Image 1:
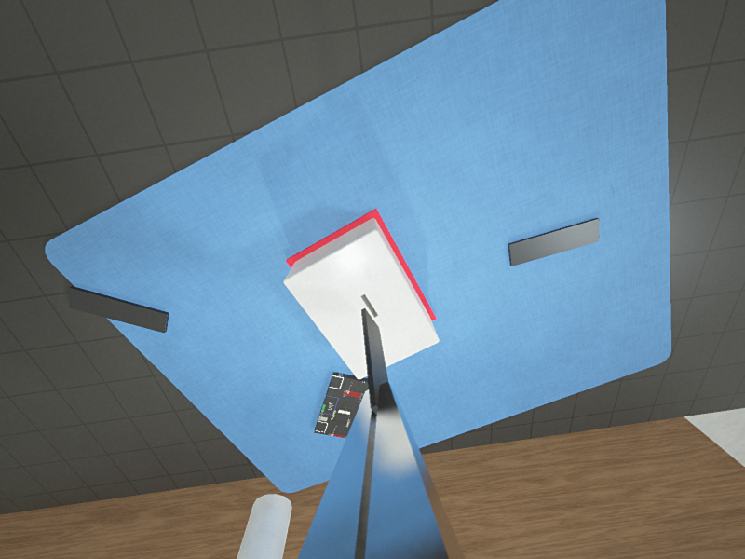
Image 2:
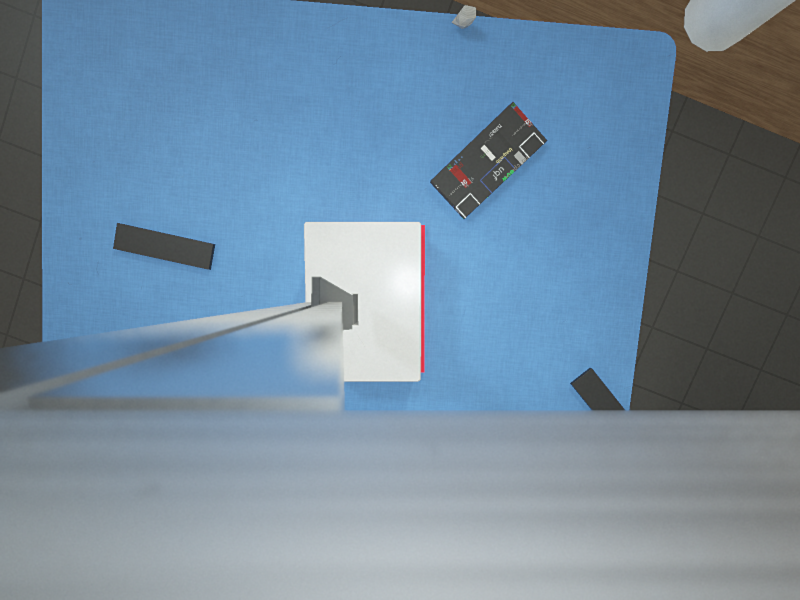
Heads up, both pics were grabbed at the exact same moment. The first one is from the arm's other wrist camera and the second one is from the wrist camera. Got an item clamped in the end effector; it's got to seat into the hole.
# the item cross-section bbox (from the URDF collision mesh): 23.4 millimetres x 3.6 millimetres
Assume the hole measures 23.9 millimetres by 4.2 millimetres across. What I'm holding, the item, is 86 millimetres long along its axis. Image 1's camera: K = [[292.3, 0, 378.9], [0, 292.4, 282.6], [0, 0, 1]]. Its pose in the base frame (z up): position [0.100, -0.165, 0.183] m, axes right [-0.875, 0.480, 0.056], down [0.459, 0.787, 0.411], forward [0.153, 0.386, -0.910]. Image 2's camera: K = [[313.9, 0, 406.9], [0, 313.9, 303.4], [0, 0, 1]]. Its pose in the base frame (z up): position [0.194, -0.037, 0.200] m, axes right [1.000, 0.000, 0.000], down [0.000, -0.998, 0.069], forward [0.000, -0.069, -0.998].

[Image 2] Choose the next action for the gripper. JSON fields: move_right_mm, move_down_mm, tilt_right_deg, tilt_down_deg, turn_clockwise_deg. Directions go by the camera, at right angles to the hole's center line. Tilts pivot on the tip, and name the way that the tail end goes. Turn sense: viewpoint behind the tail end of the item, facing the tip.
{"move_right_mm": 0.1, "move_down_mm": 0.0, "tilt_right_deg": -1, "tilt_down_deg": 8, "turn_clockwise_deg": 0}
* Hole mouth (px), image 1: (369, 306)
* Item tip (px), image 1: (370, 318)
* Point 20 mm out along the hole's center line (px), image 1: (370, 318)
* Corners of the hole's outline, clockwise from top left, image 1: (360, 296), (364, 294), (378, 315), (374, 317)
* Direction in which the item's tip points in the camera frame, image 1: [-0.11, -0.52, 0.85]
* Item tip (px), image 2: (350, 312)
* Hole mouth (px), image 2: (355, 309)
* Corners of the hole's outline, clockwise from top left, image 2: (352, 293), (357, 293), (358, 325), (352, 325)
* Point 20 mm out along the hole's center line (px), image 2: (350, 312)
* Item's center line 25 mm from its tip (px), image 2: (343, 310)
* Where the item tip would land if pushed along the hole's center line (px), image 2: (355, 309)
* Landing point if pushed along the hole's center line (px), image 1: (369, 306)
